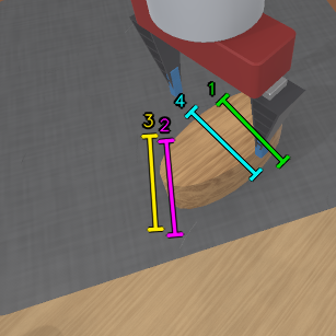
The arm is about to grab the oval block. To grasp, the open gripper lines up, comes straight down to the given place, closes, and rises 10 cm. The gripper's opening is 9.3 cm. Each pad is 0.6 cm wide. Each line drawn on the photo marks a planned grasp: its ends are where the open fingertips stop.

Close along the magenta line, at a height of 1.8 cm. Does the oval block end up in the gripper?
No.
